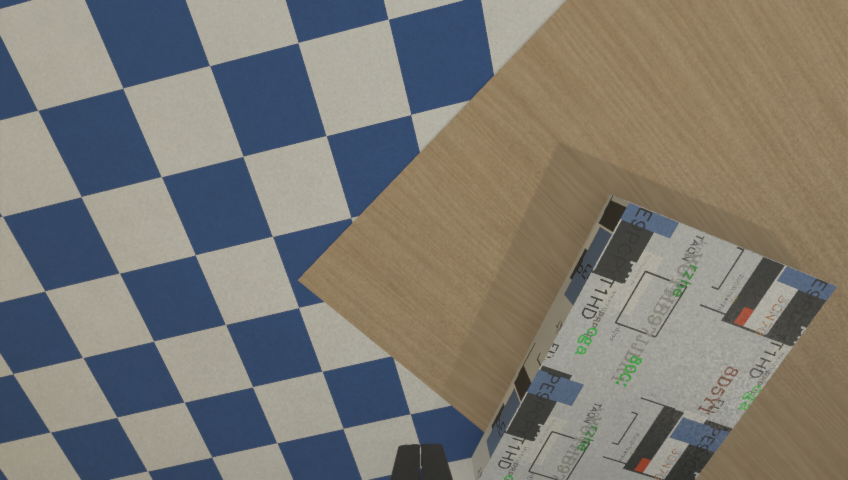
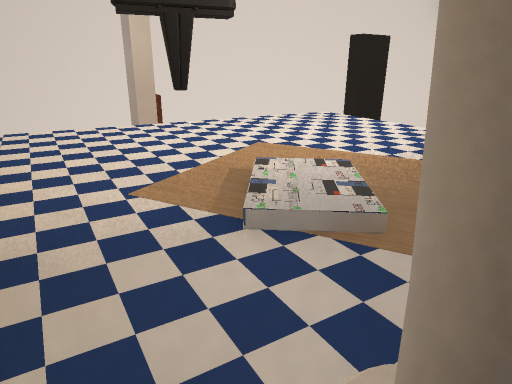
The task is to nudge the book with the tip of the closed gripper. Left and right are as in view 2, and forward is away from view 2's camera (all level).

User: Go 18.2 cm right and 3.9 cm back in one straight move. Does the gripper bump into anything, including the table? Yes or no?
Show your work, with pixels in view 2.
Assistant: Path of the gripper's tip: (180, 90) to (366, 94)
Height above the table: 11.1 cm to 11.1 cm
Nothing is in the way.
Answer: No
